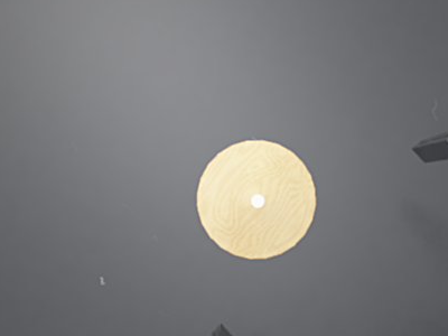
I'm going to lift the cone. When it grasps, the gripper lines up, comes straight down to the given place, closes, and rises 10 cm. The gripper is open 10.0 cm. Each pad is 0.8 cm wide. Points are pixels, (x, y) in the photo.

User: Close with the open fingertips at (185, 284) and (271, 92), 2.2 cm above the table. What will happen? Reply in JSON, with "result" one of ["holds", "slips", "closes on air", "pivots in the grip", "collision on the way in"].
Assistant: {"result": "closes on air"}
